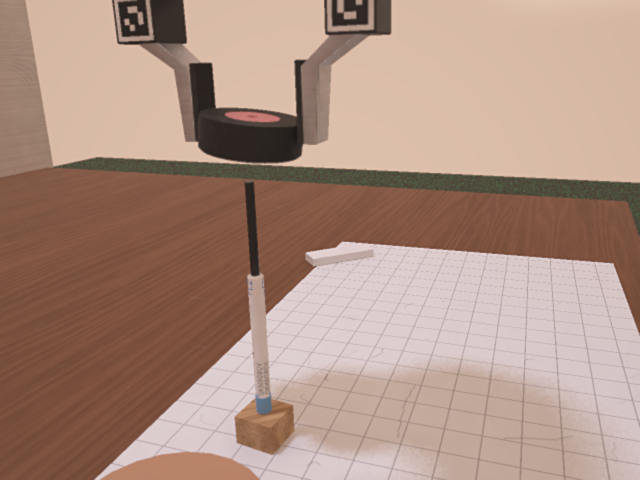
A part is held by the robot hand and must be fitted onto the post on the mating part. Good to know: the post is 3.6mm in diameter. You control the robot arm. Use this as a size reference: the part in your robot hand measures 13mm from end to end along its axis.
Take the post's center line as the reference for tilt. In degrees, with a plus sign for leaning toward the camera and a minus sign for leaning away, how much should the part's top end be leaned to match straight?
-4°
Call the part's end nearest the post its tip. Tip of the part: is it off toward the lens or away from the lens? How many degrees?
Away from the lens, 4°
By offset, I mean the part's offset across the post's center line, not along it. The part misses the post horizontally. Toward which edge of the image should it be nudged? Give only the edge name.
left
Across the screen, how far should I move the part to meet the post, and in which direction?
1 mm to the left
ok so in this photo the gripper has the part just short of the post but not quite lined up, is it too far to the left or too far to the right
too far to the right
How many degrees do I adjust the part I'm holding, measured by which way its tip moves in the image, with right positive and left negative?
7°
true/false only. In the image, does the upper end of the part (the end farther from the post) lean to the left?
false
